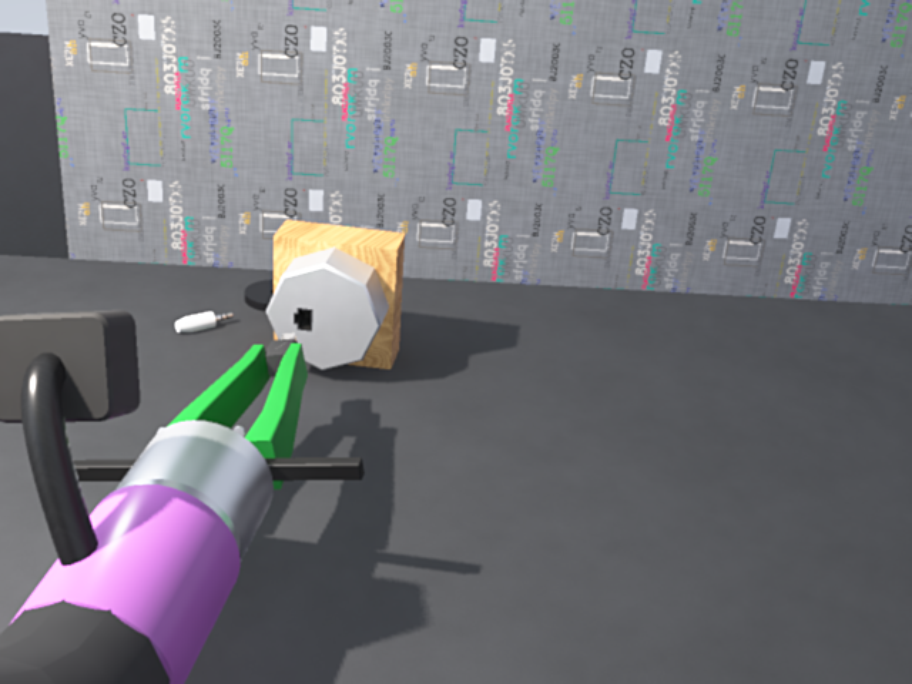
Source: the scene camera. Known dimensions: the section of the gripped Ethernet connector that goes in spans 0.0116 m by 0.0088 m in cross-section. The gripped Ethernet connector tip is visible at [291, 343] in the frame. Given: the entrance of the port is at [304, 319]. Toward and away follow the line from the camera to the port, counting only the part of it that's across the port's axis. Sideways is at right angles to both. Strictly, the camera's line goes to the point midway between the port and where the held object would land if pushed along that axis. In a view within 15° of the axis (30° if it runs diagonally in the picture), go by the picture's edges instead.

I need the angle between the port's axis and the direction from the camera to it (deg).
29 degrees

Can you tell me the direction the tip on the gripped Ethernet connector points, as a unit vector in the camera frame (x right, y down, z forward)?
[0.04, -0.33, 0.94]

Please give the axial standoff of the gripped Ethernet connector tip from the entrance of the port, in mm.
36.8 mm

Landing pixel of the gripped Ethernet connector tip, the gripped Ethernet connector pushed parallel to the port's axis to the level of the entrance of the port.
[308, 315]

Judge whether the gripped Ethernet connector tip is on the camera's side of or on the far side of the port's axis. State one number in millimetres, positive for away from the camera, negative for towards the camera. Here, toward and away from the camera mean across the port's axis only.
-3.5

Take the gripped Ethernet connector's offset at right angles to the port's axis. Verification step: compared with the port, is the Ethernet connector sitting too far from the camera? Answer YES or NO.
NO

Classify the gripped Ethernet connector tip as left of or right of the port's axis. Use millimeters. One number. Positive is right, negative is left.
0.5

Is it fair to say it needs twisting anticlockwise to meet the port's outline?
No

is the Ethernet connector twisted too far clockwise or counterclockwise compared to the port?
counterclockwise

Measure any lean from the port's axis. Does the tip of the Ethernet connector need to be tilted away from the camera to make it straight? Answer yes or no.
no

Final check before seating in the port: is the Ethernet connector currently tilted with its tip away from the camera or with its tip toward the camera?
It is tilted with its tip 8° away from the camera.
